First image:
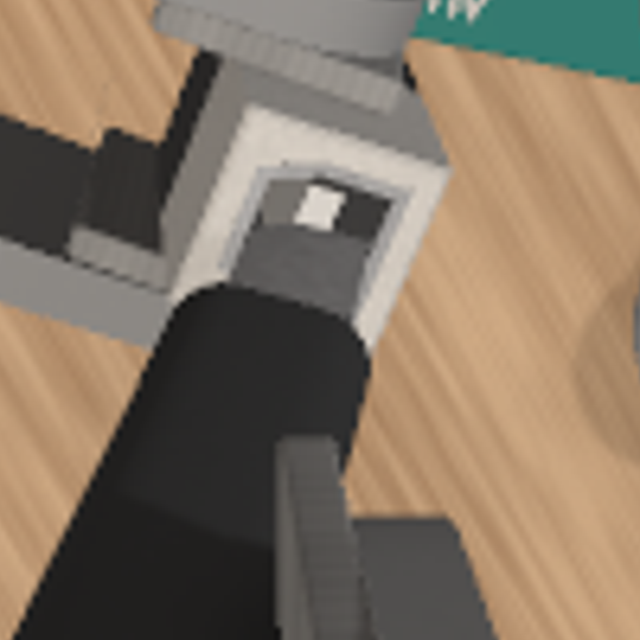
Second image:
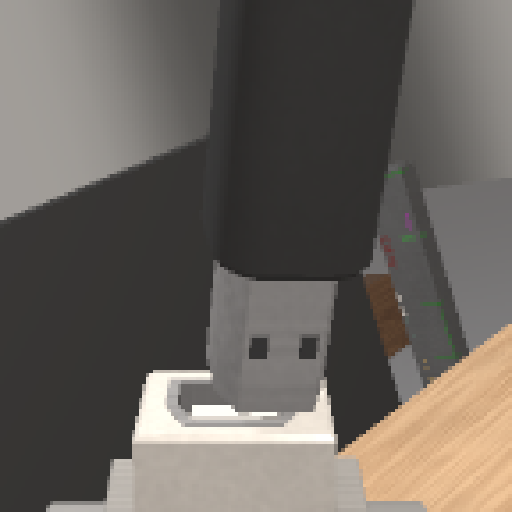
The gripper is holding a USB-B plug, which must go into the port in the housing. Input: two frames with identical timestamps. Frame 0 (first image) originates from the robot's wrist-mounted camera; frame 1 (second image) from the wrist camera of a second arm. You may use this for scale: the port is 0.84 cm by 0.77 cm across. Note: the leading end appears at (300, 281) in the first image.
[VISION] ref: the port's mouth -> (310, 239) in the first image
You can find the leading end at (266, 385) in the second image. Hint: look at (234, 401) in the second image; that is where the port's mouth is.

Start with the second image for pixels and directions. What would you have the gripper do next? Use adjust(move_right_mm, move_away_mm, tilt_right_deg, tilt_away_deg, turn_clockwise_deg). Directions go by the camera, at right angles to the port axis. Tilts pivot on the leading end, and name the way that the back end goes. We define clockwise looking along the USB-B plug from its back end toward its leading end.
adjust(-2.3, -0.1, -6, 14, 10)
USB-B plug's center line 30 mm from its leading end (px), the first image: (194, 556)
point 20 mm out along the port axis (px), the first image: (349, 403)
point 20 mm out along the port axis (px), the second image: (231, 132)
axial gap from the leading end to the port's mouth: 1.2 mm
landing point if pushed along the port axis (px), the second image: (266, 400)
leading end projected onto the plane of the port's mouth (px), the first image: (298, 273)
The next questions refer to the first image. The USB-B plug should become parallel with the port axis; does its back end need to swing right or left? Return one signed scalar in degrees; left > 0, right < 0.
-15
